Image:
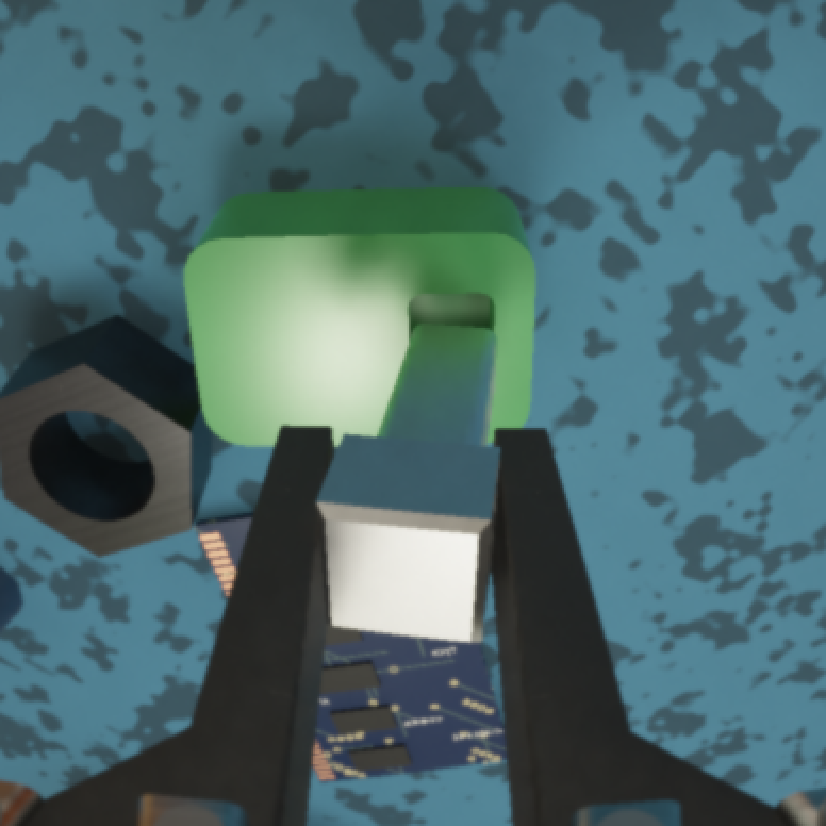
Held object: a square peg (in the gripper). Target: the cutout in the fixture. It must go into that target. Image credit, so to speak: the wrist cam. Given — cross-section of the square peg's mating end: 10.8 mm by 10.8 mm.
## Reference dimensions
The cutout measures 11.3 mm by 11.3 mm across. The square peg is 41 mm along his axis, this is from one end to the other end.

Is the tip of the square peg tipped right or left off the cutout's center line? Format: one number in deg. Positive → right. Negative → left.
8

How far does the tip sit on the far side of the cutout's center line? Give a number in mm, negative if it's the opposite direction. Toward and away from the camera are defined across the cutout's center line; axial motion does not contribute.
1.9

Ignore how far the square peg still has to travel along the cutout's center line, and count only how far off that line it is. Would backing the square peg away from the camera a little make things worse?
Yes
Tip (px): (453, 363)
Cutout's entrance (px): (451, 332)
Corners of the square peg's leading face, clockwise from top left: (412, 322), (498, 329), (493, 403), (411, 396)
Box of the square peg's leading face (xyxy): [411, 322, 498, 403]
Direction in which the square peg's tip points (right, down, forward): [0.15, -0.41, 0.90]
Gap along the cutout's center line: 5.1 mm
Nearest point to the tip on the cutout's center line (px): (452, 350)
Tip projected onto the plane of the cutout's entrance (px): (452, 345)
